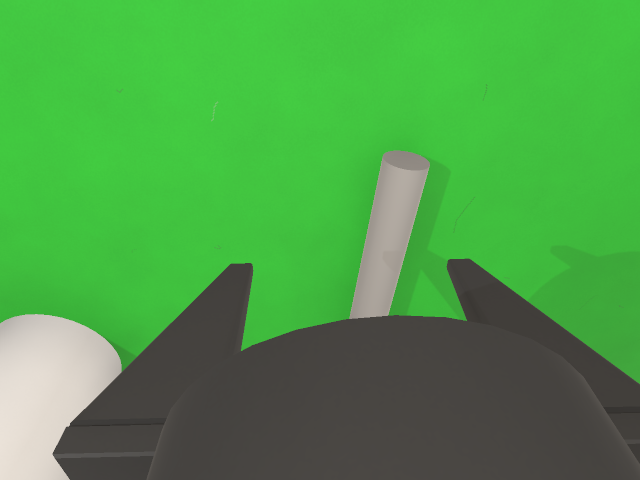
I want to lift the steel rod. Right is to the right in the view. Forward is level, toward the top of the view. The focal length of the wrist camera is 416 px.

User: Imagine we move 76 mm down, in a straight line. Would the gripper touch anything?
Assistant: Yes.
